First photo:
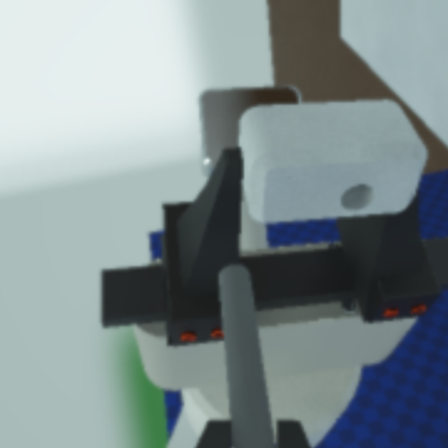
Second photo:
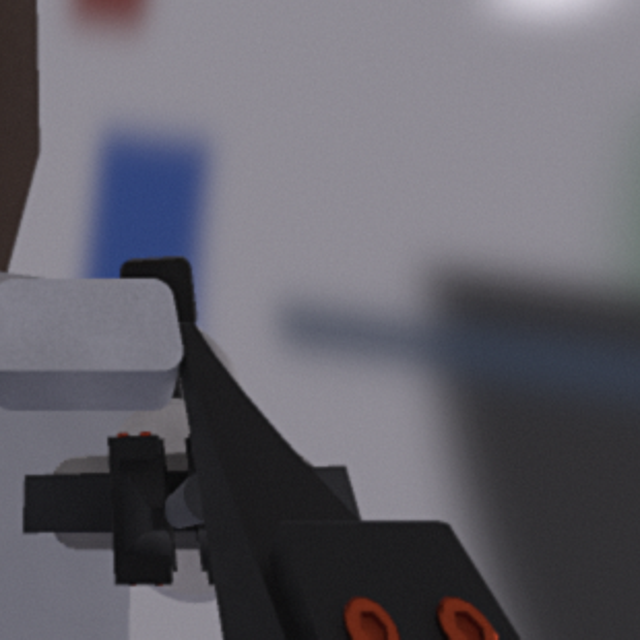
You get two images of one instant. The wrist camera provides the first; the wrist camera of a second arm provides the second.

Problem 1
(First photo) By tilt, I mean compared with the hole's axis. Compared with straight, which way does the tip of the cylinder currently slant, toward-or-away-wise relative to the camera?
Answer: Away from the camera
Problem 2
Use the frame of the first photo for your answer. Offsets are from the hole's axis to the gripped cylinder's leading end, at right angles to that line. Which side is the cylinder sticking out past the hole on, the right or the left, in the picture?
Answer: left
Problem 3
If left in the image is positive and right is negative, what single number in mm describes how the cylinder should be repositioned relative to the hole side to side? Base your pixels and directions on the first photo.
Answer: -30.2 mm
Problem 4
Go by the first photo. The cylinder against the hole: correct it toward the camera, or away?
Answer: toward the camera
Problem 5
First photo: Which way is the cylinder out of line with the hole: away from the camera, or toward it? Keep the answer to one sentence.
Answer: It is out of line away from the camera.
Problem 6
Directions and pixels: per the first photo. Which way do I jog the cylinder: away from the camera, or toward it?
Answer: toward
